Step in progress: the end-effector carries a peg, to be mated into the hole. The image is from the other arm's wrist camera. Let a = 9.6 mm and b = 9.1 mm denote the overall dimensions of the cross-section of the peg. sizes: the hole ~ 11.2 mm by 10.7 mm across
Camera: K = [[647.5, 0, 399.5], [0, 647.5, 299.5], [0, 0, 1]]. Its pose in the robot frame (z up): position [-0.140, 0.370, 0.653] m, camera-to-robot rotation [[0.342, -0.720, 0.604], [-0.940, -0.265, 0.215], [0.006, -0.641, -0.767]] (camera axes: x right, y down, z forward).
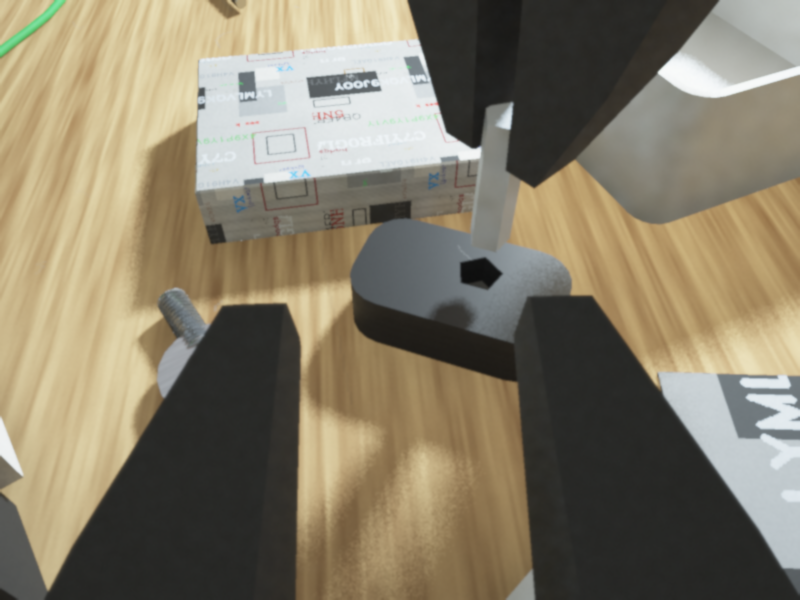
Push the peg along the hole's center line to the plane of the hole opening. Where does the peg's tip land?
[483, 268]

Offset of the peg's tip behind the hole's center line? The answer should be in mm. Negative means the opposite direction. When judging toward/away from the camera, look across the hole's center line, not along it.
1.6

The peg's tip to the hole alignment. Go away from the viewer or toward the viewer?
Toward

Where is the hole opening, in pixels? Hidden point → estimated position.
[479, 273]

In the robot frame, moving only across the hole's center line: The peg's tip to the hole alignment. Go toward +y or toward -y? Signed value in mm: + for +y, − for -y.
0.6

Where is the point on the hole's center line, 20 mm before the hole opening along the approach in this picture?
[488, 212]

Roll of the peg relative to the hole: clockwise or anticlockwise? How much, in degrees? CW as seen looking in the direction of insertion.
0°

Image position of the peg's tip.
[488, 237]

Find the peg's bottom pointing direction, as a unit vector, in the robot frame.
[0.00, 0.00, -1.00]

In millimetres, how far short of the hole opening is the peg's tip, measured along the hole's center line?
10.8 mm

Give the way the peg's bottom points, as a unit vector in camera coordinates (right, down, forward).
[-0.01, 0.64, 0.77]

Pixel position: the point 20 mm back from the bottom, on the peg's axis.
[499, 170]

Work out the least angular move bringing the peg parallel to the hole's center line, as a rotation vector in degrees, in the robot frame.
[0, 0, 0]

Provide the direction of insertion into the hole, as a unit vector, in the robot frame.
[0.00, 0.00, -1.00]
